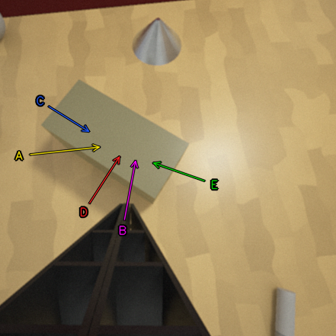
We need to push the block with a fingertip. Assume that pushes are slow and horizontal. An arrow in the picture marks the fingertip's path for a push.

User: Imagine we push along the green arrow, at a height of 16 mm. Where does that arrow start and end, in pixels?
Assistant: From (204, 180) to (153, 163)

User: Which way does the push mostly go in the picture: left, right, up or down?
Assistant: left

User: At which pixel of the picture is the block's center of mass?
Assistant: (118, 146)

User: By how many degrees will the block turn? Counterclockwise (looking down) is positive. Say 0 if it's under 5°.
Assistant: 0
